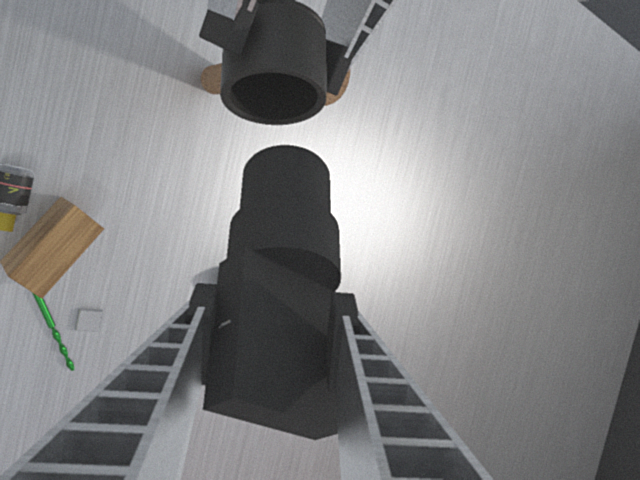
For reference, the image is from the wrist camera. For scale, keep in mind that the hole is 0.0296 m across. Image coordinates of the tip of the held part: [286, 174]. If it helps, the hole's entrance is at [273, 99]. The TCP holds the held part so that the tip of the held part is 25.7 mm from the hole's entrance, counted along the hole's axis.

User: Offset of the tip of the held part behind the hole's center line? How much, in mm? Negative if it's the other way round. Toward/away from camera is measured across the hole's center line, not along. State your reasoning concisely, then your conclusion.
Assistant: Leading end at [286, 174], hole at [273, 99]
Gap along the axis ≈ 25.7 mm
Pushed straight in, it lands at [287, 105]
Its miss has a component of 5.1 px away from the viewer
Scale that way ≈ 1.57 px/mm
Offset = 5.1 / 1.57 = 3.2 mm
Final answer: 3.2
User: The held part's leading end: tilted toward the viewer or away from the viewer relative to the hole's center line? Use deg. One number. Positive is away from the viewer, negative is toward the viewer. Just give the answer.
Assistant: 18
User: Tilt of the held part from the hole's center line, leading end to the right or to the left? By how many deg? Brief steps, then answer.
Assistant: Leading end at [286, 174]
50 mm back along its center line: [282, 309]
If it were straight, that would be at [285, 326]
The difference has a component of 4.1 px to the left
At about 3.46 px/mm, that's 4.1 / 3.46 = 1.2 mm
Its tail end leans asin(1.2 / 50) = 1° that way, so its leading end points to the right
Final answer: right, 1°
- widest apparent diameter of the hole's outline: 88 px
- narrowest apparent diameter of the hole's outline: 47 px
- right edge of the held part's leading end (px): [328, 175]
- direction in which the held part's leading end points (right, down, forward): [-0.01, -0.82, 0.57]
